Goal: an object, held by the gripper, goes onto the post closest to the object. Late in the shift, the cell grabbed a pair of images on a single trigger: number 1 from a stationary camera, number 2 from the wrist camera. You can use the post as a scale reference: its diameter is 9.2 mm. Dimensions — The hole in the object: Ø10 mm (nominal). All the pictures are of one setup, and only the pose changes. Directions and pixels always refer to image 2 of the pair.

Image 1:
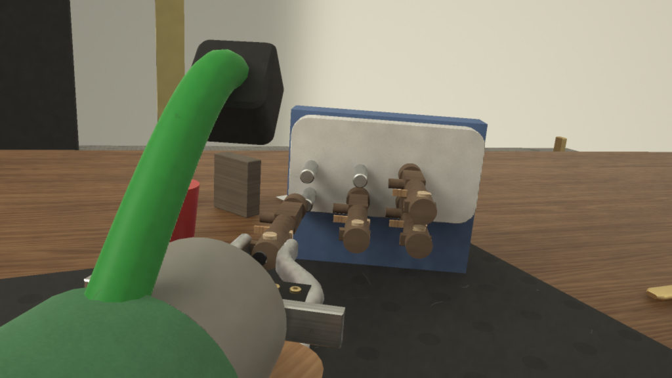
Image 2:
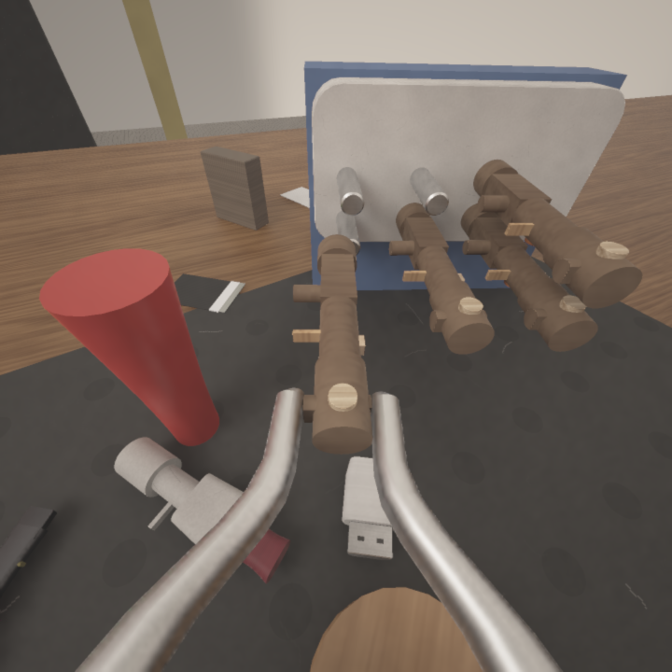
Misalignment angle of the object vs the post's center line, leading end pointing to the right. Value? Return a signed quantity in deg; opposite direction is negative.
2.2

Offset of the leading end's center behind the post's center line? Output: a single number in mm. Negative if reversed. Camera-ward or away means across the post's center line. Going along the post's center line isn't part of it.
-2
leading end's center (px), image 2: [336, 251]
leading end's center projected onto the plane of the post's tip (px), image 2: [336, 247]

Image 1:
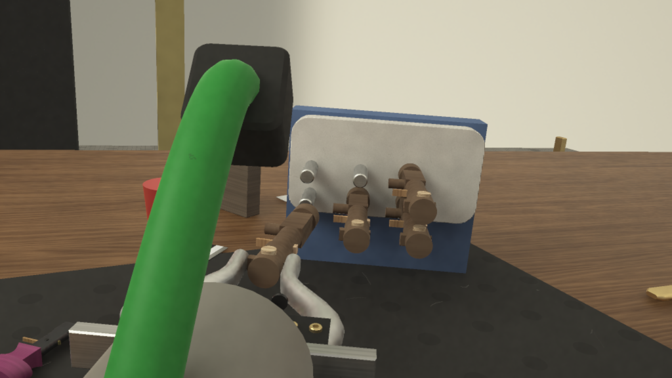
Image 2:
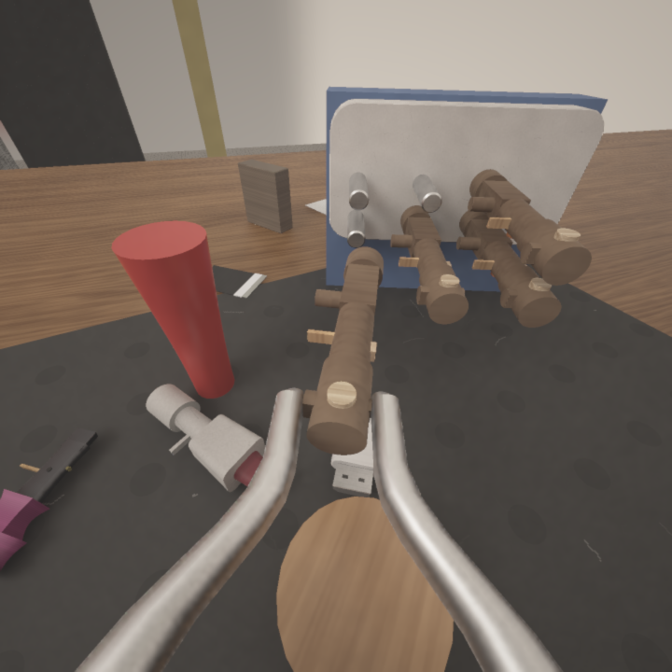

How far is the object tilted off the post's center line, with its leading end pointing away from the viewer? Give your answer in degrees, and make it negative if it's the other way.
1.2

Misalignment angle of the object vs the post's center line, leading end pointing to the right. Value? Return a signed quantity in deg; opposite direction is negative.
6.4

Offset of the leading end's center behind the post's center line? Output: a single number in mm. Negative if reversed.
-2
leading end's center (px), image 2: [365, 263]
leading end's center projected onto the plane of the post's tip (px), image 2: [363, 236]
